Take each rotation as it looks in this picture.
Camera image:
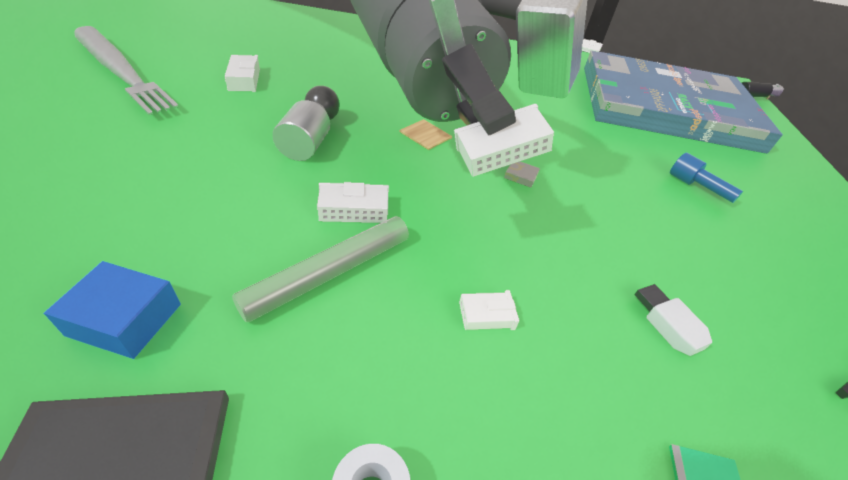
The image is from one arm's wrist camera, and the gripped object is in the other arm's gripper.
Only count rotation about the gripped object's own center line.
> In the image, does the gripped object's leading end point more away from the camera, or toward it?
toward
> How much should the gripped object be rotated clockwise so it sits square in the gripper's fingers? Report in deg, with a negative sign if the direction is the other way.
-9
